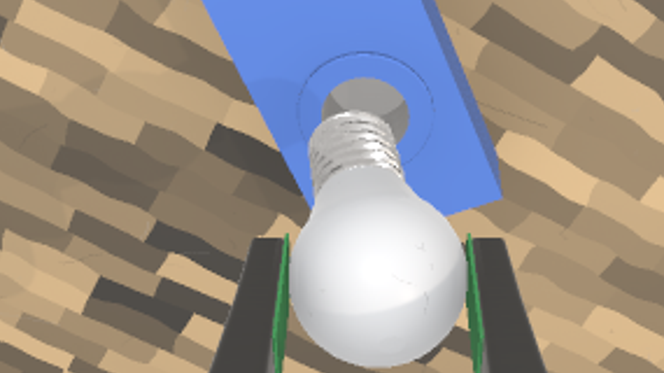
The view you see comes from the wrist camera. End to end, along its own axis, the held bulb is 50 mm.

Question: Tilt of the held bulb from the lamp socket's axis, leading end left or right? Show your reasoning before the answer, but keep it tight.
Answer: Leading end at (350, 144)
50 mm back along its center line: (391, 343)
If it were straight, that would be at (331, 312)
The difference has a component of 63.7 px right
At about 6.57 px/mm, that's 63.7 / 6.57 = 9.7 mm
Its tail end leans asin(9.7 / 50) = 11° that way, so its leading end points left
=> left

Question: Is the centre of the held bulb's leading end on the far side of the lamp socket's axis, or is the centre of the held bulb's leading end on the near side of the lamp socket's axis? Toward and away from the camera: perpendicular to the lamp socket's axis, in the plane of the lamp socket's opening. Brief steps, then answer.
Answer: Leading end at (350, 144), lamp socket at (365, 117)
Gap along the axis ≈ 18.7 mm
Pushed straight in, it lands at (355, 98)
Its miss has a component of 17.1 px to the near side
Scale that way ≈ 4.24 px/mm
Offset = 17.1 / 4.24 = 4.0 mm
=> near side

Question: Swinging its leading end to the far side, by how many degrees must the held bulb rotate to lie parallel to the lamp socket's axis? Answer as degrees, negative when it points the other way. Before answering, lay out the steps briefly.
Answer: Leading end at (350, 144)
50 mm back along its center line: (391, 343)
If it were straight, that would be at (331, 312)
The difference has a component of 30.3 px to the far side
At about 4.97 px/mm, that's 30.3 / 4.97 = 6.1 mm
Its tail end leans asin(6.1 / 50) = 7° that way, so its leading end points to the near side
=> 7
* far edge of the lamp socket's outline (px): (361, 154)
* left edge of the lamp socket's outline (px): (321, 112)
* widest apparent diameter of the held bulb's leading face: 80 px
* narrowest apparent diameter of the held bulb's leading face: 62 px
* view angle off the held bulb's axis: 39 deg
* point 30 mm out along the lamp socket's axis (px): (357, 195)
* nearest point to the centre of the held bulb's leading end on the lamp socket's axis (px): (360, 163)
